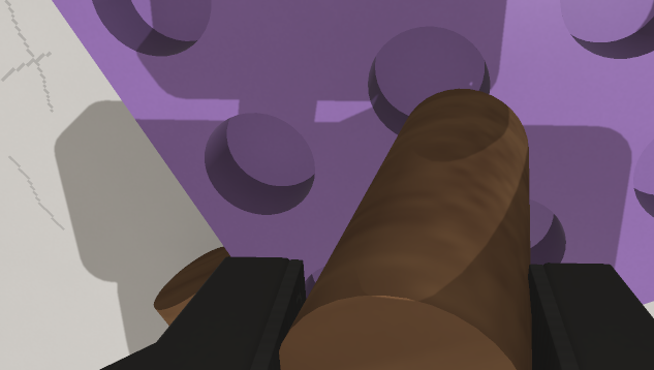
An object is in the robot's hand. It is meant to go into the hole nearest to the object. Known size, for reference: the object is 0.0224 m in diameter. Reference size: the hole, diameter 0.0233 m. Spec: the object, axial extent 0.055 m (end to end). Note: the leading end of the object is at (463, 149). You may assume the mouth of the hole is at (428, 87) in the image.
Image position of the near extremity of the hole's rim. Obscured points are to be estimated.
(425, 26)
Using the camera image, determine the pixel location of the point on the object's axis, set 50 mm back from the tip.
(408, 362)
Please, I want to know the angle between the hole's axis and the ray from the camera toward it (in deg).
17°
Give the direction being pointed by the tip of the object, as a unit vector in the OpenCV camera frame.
[0.22, -0.35, 0.91]
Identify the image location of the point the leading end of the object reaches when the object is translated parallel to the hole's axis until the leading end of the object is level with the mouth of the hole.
(460, 124)
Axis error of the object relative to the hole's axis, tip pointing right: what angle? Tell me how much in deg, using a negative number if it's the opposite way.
8
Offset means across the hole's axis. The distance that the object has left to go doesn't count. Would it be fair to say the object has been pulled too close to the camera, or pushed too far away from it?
pushed
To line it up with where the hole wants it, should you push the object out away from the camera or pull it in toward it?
Pull in
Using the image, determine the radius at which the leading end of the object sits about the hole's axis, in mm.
9.8 mm
